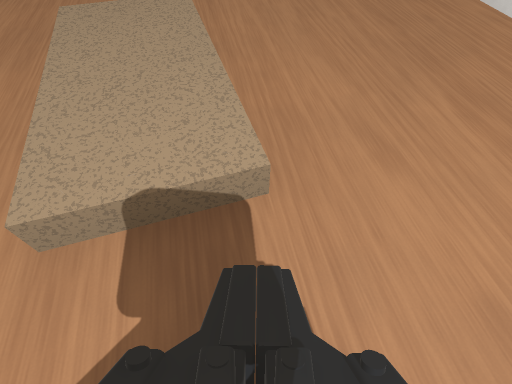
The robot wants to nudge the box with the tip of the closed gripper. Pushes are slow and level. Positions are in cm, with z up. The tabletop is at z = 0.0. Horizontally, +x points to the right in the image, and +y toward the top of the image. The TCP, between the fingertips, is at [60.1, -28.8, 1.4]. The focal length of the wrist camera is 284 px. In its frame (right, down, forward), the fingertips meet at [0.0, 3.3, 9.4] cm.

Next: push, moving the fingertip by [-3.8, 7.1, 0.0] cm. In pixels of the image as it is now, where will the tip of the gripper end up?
[176, 144]

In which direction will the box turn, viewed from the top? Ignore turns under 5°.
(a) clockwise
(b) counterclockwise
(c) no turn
c

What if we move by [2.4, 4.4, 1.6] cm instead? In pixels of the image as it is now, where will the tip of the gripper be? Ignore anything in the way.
[319, 161]
